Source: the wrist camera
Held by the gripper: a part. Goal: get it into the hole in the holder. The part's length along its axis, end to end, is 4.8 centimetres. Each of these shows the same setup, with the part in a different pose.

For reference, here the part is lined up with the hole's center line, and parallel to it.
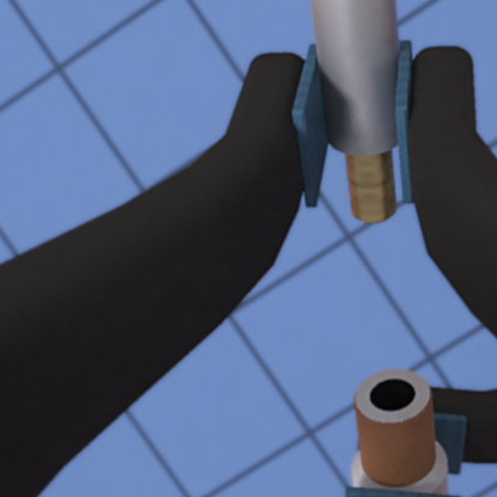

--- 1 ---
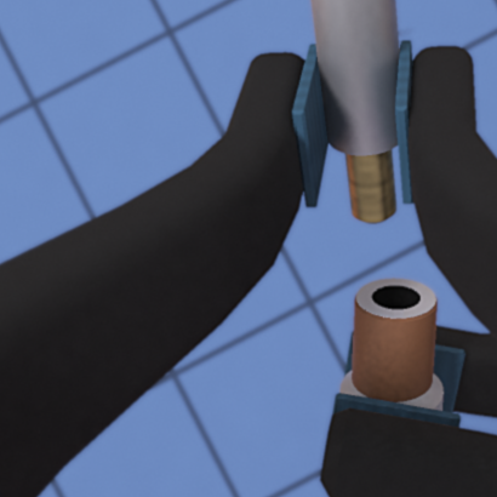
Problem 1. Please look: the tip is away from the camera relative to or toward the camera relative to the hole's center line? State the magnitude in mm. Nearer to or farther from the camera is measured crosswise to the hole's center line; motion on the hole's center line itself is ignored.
toward, 2.1 mm
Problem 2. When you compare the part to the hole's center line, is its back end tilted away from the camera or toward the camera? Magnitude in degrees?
toward, 9.3°
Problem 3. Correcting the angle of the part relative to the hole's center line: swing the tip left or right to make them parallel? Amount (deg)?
left, 6.4°
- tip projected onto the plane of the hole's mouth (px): (371, 305)
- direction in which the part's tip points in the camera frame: [0.04, 0.85, 0.53]
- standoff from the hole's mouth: 12.3 mm

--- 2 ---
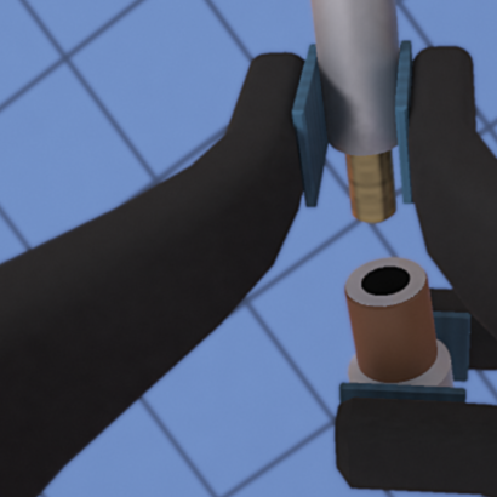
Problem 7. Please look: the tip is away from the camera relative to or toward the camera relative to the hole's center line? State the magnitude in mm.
toward, 0.2 mm
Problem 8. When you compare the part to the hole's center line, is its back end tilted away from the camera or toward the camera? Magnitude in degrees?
toward, 2.1°
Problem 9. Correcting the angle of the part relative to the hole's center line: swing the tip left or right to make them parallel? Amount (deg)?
right, 2.8°
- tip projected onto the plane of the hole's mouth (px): (385, 282)
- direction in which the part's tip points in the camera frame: [0.04, 0.85, 0.53]
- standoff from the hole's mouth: 10.0 mm

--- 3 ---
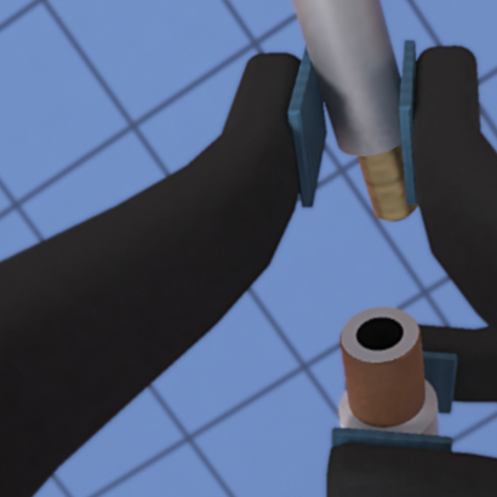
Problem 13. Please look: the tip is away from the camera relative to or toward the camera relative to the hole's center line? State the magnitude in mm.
away, 0.4 mm
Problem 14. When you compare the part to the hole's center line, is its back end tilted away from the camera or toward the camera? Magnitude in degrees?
away, 4.1°
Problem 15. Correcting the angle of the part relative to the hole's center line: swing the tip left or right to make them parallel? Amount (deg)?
left, 9.0°
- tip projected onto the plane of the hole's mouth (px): (408, 328)
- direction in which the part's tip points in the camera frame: [0.20, 0.82, 0.53]
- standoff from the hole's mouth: 19.1 mm

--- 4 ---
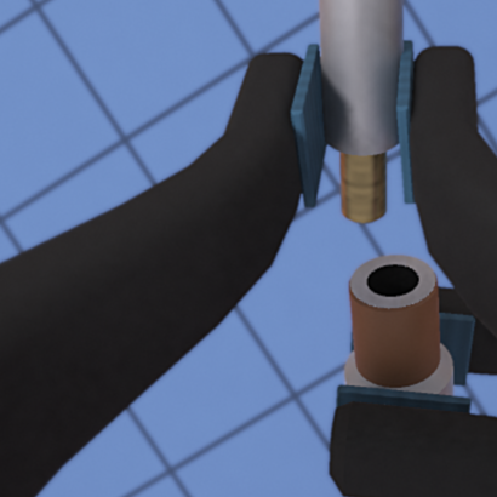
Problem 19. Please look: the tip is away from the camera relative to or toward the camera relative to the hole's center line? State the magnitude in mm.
away, 6.1 mm
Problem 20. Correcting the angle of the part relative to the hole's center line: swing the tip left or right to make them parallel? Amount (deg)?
right, 3.2°
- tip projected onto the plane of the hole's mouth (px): (366, 251)
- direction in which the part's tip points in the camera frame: [-0.04, 0.85, 0.53]
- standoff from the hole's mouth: 5.4 mm

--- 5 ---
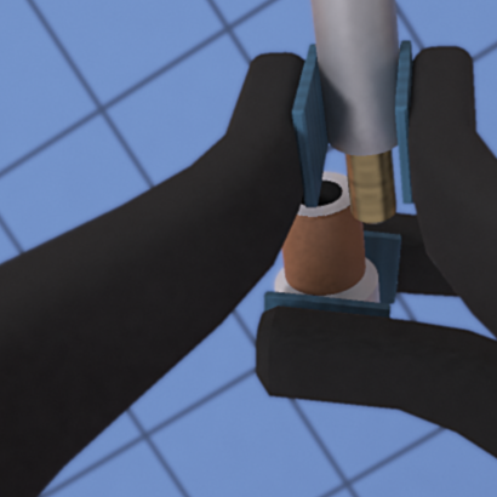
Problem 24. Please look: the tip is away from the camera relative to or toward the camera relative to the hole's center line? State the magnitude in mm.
toward, 6.8 mm
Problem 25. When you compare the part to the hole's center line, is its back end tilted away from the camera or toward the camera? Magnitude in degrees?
away, 0.2°
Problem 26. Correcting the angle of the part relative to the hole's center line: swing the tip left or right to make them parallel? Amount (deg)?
left, 1.6°
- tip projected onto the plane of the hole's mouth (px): (375, 219)
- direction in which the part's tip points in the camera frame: [0.04, 0.85, 0.53]
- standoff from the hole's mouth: 0.7 mm

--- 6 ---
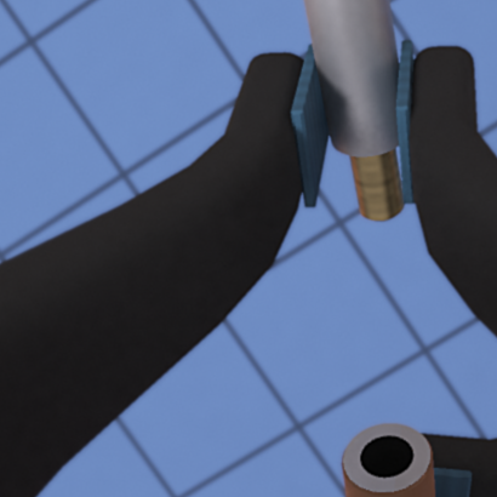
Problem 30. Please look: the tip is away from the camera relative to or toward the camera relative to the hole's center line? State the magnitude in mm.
away, 19.5 mm
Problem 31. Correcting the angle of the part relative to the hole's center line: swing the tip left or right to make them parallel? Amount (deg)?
left, 3.7°
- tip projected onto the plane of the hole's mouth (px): (393, 337)
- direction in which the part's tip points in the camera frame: [0.09, 0.82, 0.56]
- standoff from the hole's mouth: 20.3 mm
